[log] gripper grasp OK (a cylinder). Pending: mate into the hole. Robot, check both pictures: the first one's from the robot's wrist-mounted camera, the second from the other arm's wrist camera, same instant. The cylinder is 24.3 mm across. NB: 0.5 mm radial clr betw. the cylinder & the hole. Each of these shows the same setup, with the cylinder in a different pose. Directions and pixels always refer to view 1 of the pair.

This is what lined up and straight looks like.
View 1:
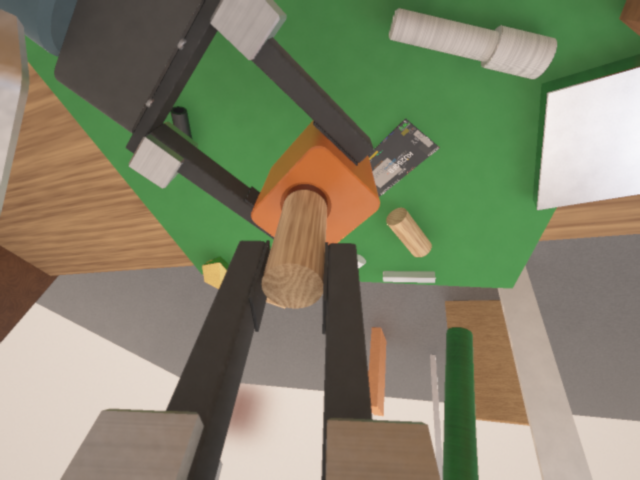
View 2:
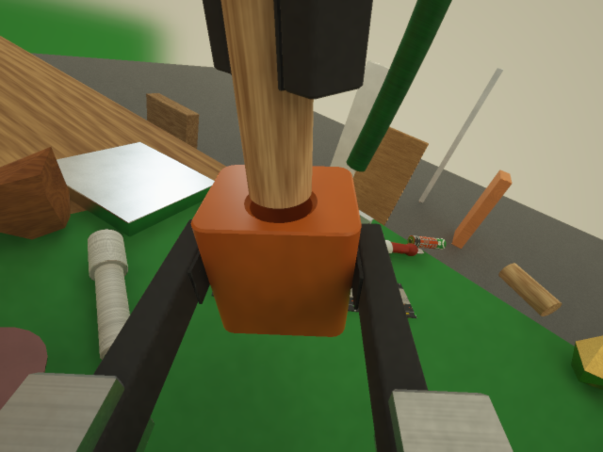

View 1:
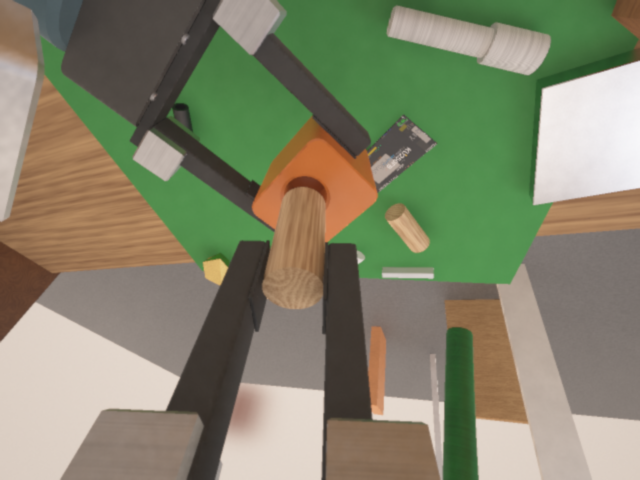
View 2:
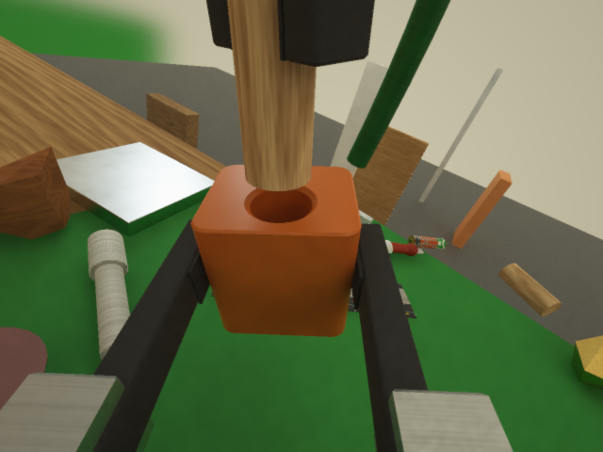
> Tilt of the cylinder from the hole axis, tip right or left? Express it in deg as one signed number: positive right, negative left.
-1.4
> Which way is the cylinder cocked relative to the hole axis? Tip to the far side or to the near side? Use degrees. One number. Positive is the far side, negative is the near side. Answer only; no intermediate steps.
-2.8
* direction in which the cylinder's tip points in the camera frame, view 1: [0.02, -0.63, 0.77]

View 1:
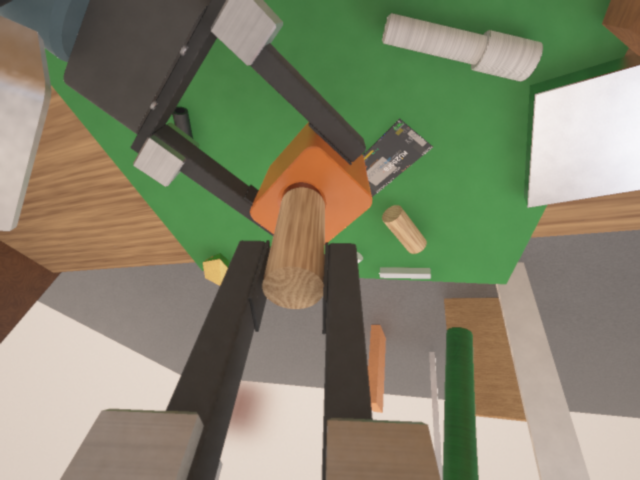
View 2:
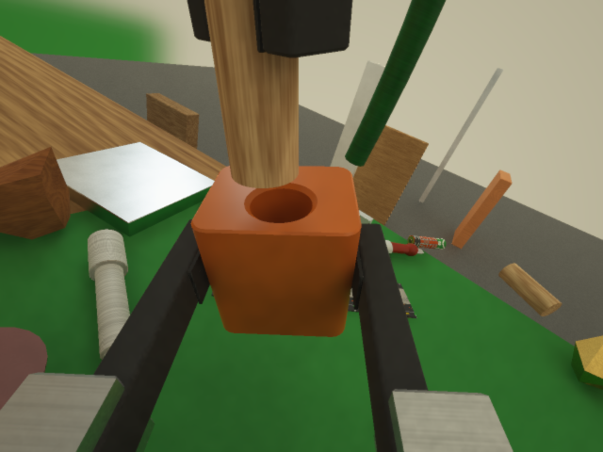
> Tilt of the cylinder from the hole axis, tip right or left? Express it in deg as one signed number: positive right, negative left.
-1.7
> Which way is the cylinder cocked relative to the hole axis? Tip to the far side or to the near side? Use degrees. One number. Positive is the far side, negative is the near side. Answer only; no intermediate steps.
-1.8
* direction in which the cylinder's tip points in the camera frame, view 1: [0.01, -0.63, 0.78]

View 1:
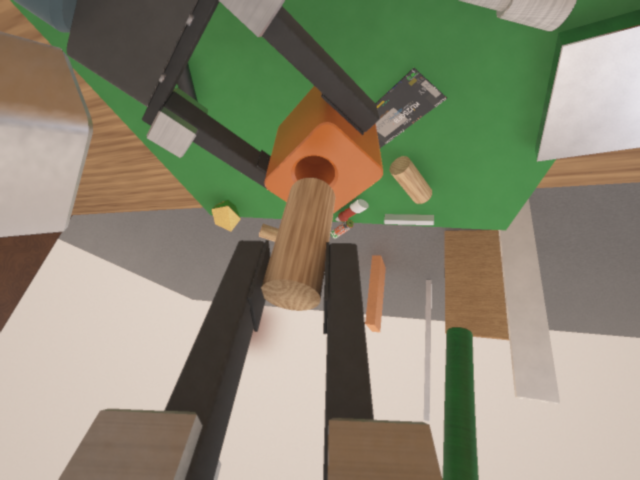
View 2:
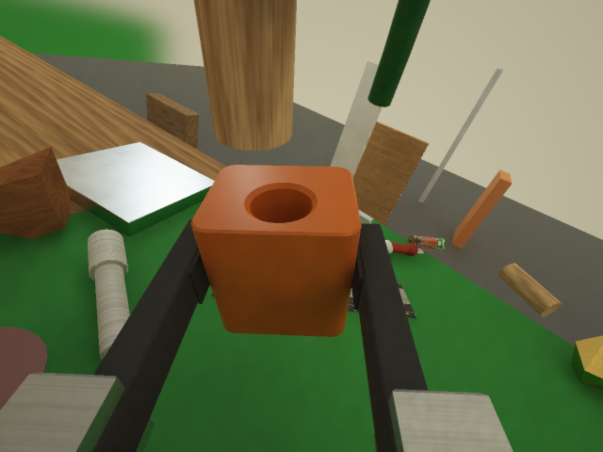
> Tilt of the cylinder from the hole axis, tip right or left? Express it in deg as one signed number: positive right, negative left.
5.0
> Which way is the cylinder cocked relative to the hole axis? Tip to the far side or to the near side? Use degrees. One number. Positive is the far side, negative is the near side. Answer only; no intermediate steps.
-1.0
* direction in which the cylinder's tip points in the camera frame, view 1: [0.13, -0.76, 0.63]

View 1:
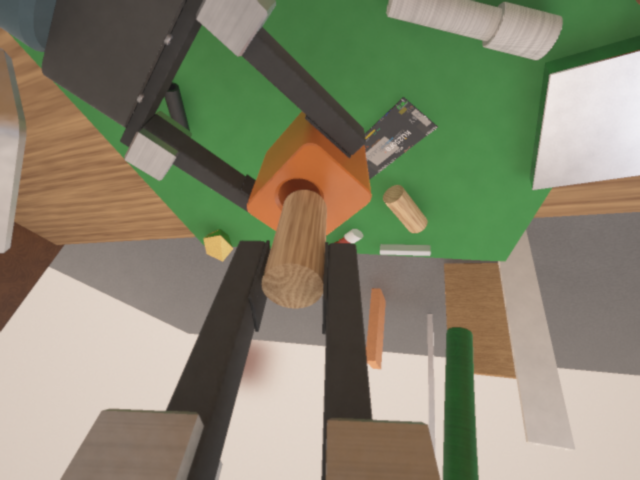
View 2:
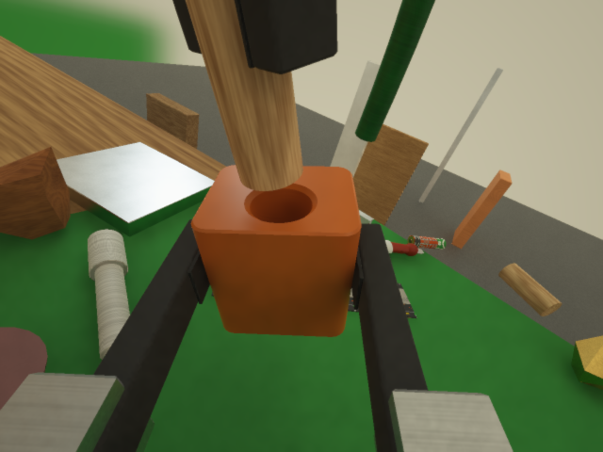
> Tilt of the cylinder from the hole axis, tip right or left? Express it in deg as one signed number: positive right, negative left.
1.0
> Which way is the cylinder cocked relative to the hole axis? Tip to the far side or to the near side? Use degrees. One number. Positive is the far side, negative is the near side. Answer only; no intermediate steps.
7.3
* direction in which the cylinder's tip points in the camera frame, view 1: [0.04, -0.59, 0.81]

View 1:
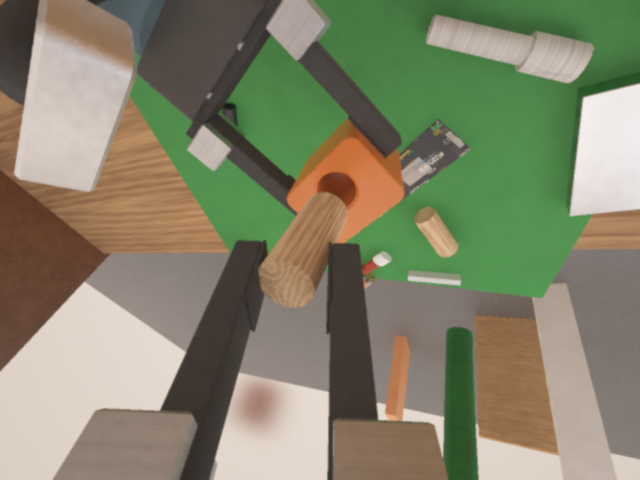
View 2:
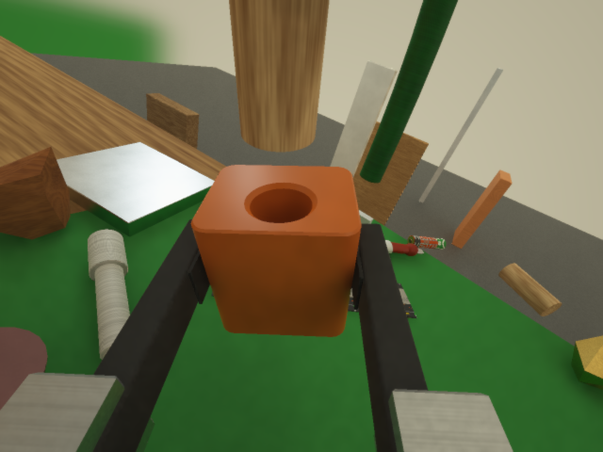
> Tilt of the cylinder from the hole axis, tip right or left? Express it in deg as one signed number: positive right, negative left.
7.0
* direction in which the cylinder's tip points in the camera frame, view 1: [0.28, -0.55, 0.79]
